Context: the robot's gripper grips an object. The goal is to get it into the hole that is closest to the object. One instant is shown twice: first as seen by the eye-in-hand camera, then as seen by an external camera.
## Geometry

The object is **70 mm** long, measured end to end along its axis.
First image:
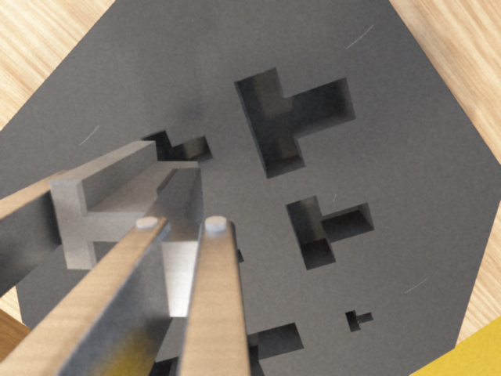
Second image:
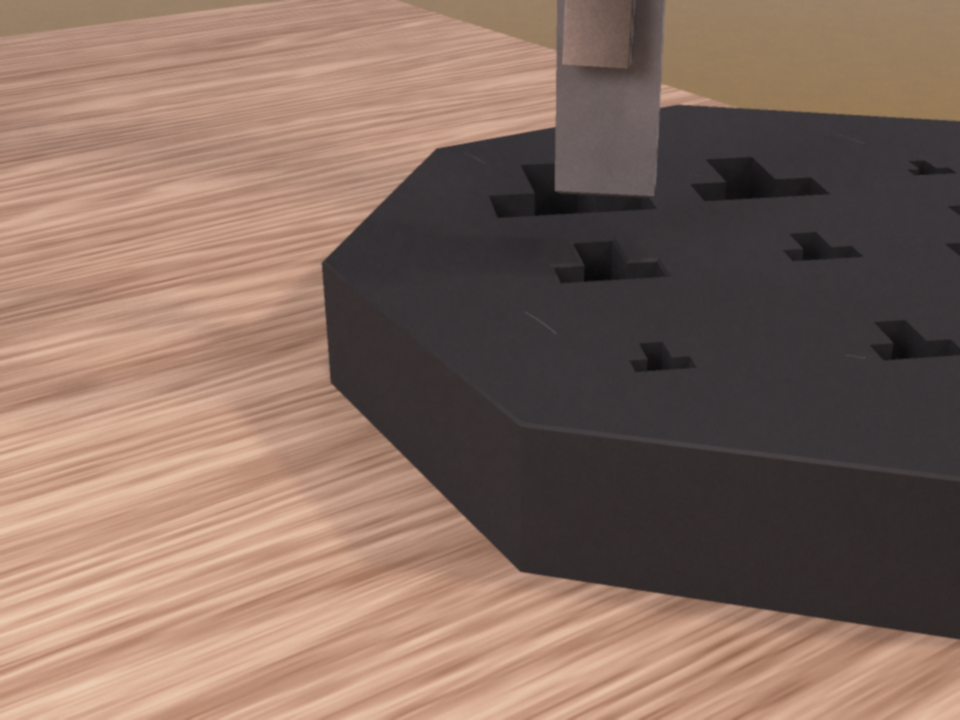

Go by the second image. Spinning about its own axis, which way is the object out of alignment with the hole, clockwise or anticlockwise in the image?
It's out clockwise.
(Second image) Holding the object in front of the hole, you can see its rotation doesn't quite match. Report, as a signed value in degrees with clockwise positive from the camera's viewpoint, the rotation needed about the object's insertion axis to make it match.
-18 degrees
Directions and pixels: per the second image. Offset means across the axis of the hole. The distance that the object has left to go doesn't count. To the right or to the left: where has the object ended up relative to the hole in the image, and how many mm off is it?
To the right, 1 mm
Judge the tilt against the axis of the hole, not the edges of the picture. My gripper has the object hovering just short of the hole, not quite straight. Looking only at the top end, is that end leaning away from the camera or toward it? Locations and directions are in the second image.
Toward the camera.
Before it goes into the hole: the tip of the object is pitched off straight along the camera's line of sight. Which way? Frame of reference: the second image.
Away from the lens
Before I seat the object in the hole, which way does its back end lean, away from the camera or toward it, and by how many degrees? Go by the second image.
Toward the camera, by 2 degrees.
